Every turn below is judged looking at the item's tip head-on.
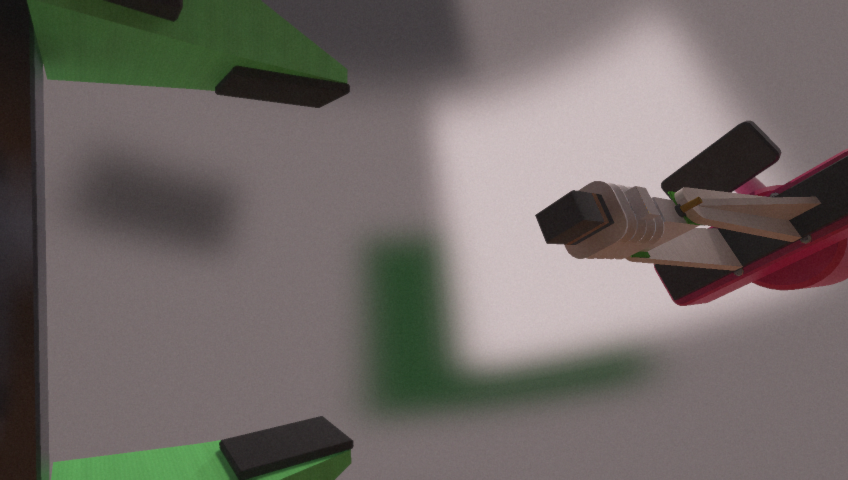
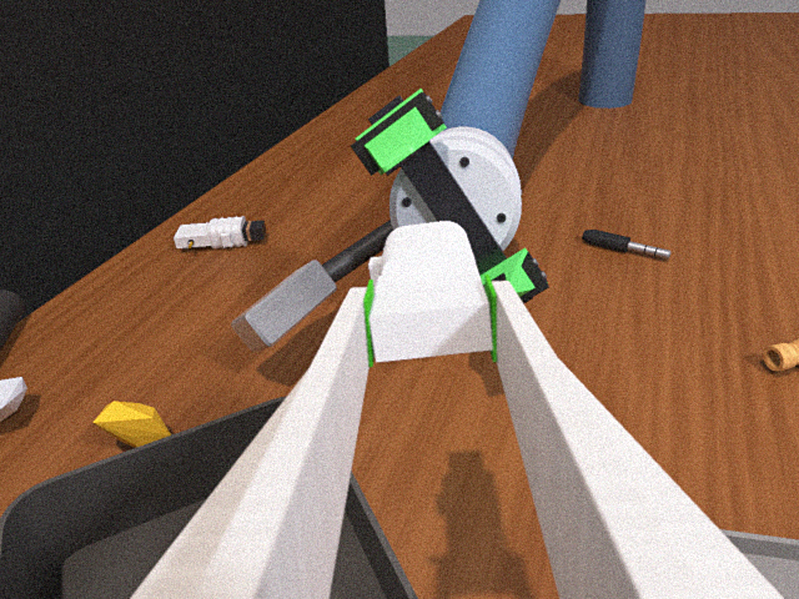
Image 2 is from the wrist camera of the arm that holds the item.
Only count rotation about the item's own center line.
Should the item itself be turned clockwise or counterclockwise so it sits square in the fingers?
Counterclockwise
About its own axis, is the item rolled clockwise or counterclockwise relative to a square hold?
Clockwise
